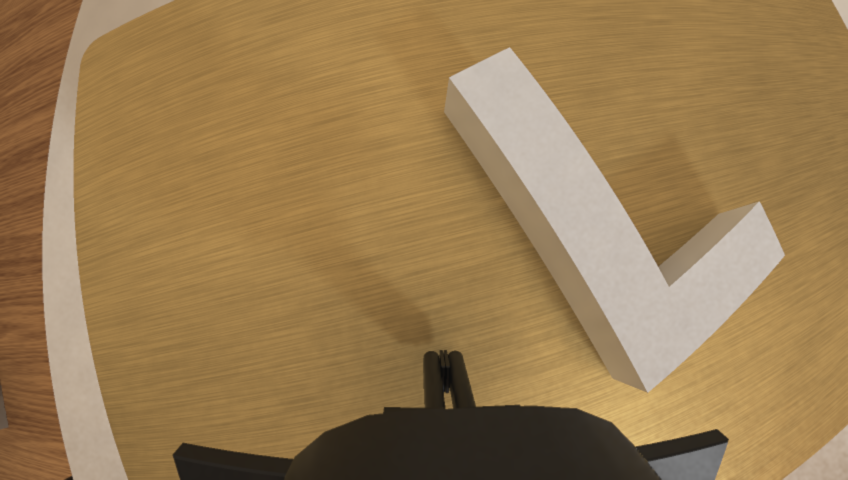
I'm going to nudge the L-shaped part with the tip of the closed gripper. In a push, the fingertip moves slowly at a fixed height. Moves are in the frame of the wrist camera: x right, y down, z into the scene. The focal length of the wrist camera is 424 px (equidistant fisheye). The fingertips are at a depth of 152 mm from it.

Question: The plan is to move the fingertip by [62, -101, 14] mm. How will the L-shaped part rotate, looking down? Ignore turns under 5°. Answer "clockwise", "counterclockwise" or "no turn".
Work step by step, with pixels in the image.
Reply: The push goes from [442, 362] to [585, 108].
In the image, it goes mostly up.
The center of mass is at [623, 239]. Projected to the push's height, it's at [618, 240].
The push's line passes left of the center of mass.
Pushing up, left of the center of mass, turns it clockwise.
Answer: clockwise

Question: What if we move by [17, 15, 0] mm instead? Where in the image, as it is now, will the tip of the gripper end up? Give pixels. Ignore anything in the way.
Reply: [488, 398]
